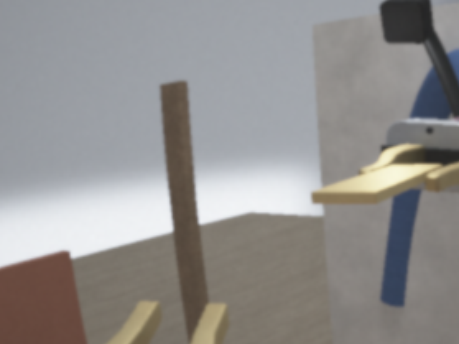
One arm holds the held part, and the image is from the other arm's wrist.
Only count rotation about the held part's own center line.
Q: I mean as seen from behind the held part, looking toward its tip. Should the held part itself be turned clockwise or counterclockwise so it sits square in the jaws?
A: Counterclockwise

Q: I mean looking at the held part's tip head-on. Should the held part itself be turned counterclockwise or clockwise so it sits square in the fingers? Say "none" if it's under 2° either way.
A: Clockwise

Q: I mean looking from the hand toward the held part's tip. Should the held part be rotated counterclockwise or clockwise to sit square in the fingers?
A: Counterclockwise
